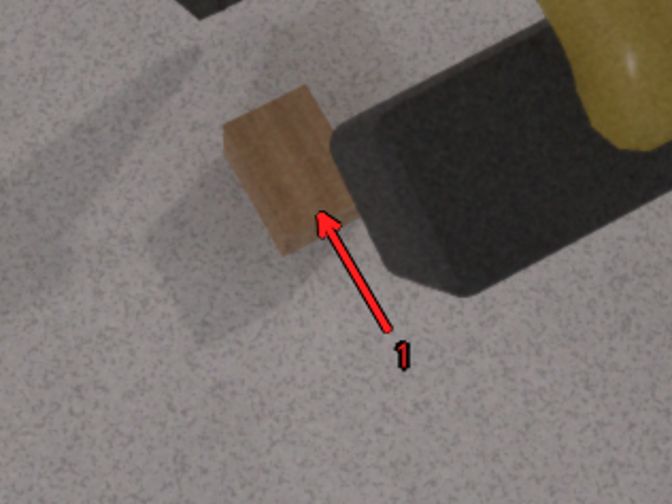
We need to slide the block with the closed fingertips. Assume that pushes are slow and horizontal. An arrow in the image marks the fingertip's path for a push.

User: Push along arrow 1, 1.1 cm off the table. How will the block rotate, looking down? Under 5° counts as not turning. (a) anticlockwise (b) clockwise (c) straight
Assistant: c
